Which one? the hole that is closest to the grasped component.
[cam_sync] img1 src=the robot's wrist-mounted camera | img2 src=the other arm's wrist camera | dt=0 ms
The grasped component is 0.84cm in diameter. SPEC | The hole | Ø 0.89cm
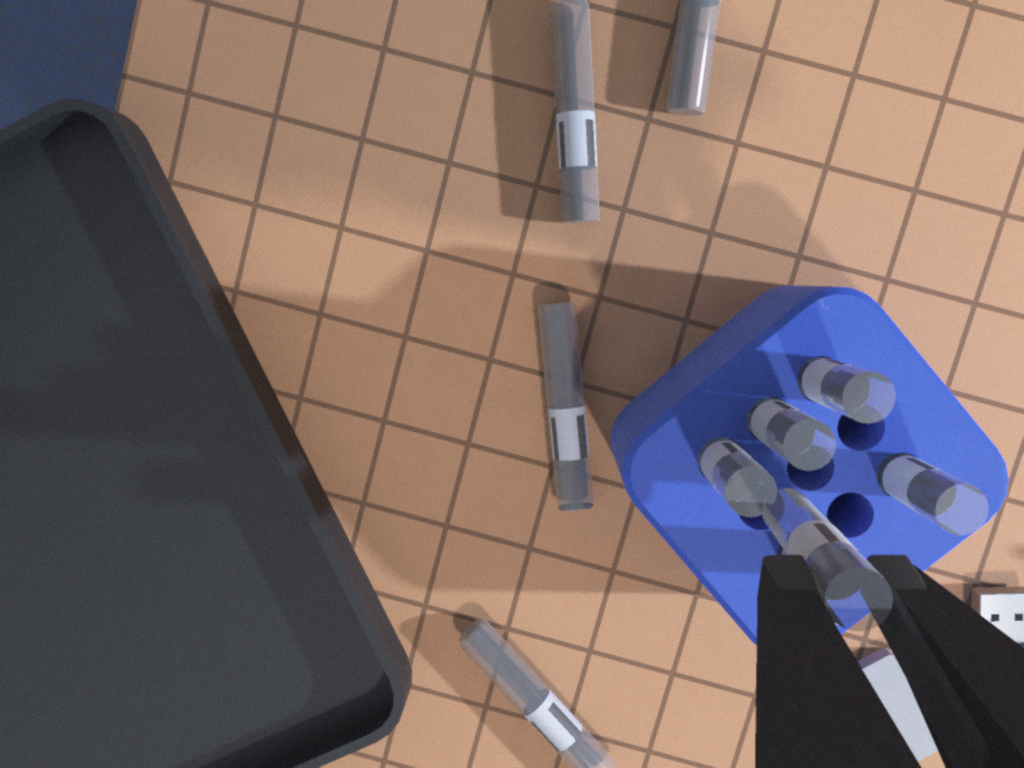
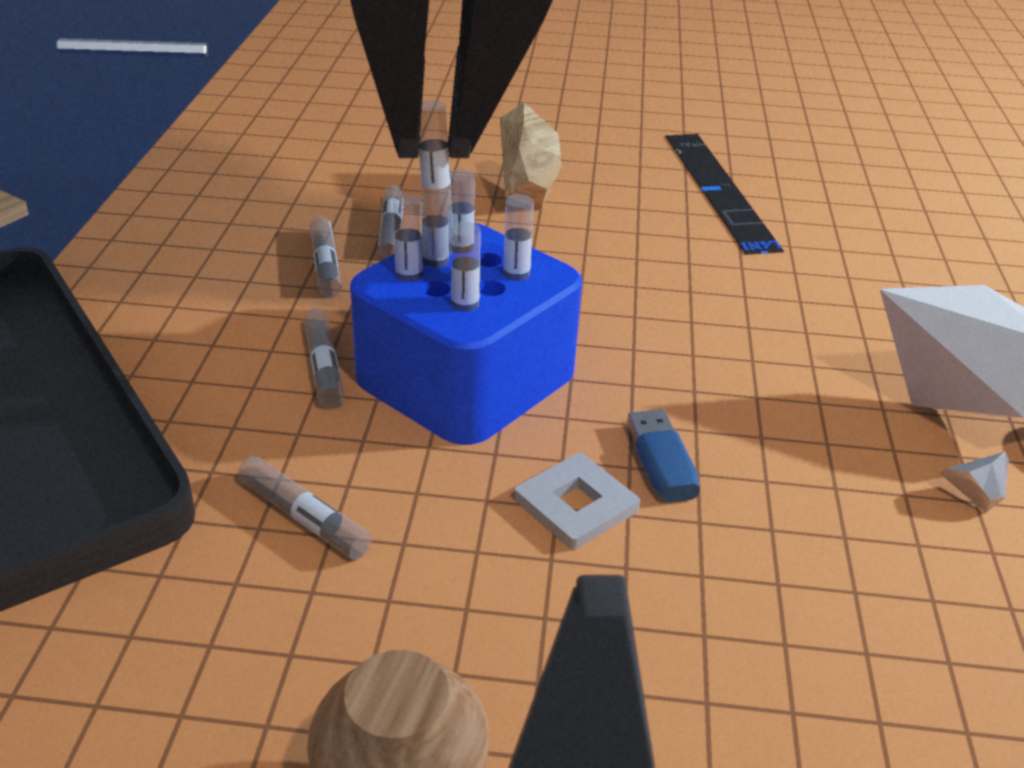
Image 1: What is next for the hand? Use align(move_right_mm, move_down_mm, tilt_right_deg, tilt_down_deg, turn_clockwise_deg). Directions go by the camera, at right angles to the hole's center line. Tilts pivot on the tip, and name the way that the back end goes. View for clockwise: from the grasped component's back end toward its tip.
align(-1.5, 2.5, 3, 0, 0)
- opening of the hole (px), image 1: (761, 507)
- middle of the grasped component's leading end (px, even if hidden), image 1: (785, 509)
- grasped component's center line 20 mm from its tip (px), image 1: (810, 540)
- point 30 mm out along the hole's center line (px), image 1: (804, 554)
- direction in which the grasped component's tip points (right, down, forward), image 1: [0.10, -0.11, 0.99]
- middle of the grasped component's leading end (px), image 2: (440, 251)
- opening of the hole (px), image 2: (436, 288)
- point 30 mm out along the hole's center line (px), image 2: (436, 202)
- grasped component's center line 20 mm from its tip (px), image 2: (436, 193)
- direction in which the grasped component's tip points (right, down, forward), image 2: [0.02, 0.80, 0.60]
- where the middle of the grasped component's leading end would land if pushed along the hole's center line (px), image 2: (440, 284)
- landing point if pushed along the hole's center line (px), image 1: (769, 494)

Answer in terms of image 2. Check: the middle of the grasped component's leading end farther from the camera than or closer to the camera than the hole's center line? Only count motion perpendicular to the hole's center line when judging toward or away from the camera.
farther

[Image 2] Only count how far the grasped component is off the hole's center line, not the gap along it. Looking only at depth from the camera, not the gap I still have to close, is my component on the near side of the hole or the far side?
It's on the far side.
